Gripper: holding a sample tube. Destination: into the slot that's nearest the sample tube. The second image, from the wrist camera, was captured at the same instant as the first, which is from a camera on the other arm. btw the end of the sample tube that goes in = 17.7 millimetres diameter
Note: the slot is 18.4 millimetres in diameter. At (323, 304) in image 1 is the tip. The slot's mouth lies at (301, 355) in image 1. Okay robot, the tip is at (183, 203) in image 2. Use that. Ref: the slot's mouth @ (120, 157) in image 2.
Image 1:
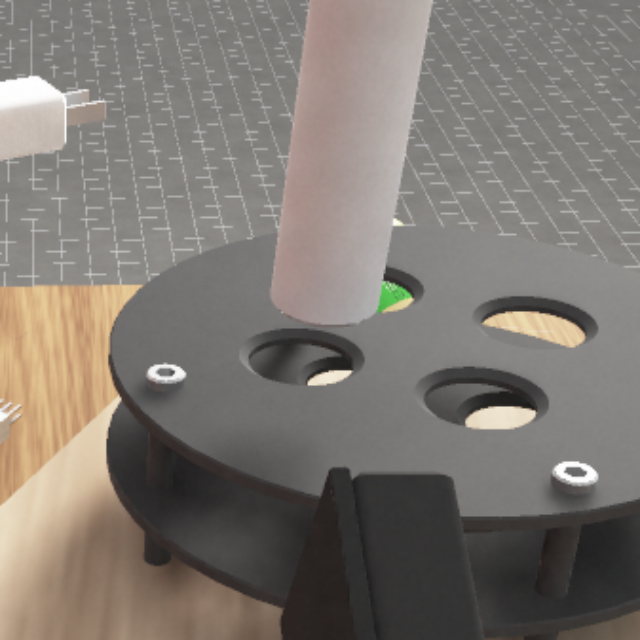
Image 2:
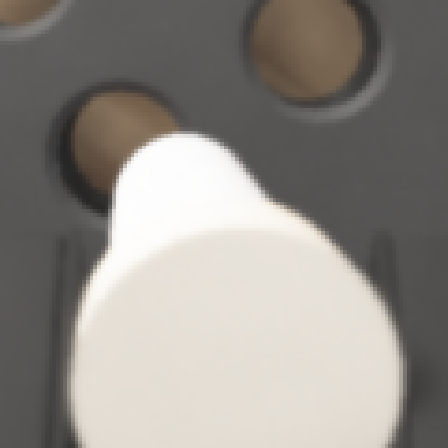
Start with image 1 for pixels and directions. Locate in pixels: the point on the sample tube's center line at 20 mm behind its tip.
(340, 192)
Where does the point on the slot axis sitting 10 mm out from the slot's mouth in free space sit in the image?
(306, 304)
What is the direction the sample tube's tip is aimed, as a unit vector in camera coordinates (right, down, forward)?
[0.00, 0.80, 0.61]
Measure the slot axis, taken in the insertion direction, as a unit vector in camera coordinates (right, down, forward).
[0.03, 0.82, 0.57]
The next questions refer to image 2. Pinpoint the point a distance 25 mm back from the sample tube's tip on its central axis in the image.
(193, 236)
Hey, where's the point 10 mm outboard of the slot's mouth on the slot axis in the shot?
(115, 166)
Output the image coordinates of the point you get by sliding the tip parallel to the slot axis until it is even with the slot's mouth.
(185, 187)
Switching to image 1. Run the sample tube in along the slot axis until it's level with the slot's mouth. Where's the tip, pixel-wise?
(315, 383)
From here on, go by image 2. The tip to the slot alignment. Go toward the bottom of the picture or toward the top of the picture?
up
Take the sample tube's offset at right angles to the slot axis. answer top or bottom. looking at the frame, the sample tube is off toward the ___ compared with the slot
bottom
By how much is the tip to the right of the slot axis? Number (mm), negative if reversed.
9.2
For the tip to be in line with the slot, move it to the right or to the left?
left
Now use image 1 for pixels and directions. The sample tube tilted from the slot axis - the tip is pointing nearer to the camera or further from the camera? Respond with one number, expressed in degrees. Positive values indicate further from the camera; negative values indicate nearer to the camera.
2
